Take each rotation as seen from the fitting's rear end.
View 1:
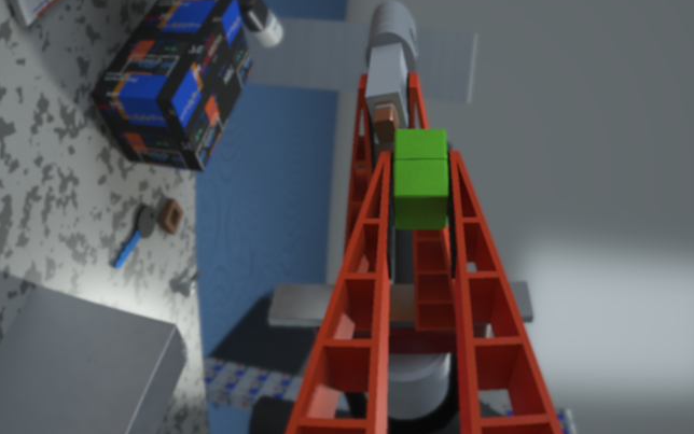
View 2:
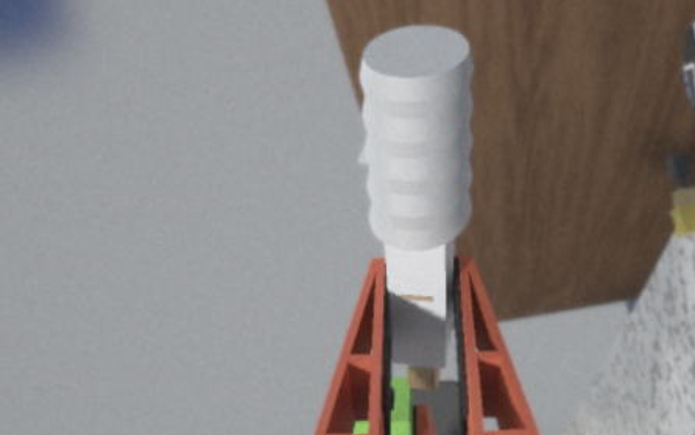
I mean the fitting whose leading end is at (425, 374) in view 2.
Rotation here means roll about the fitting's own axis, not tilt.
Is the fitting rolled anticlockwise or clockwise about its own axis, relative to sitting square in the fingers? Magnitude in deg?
9° clockwise
